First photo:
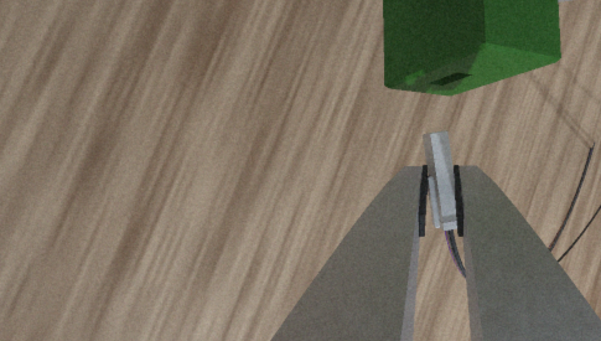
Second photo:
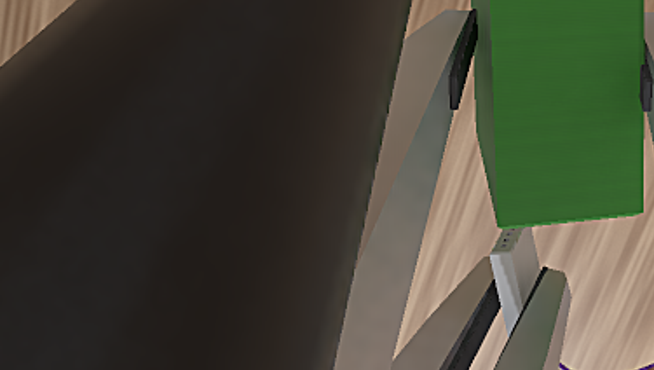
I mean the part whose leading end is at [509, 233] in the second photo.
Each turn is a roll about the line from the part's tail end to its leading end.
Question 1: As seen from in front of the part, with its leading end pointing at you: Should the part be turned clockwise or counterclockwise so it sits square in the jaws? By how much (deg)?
clockwise, 11°
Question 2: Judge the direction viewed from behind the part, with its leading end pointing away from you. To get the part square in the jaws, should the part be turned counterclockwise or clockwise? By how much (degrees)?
counterclockwise, 11°
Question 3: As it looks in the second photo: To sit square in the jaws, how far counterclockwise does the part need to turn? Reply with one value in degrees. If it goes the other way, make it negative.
-11
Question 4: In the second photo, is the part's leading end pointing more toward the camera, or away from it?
toward
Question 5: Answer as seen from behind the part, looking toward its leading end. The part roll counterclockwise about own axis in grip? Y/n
no
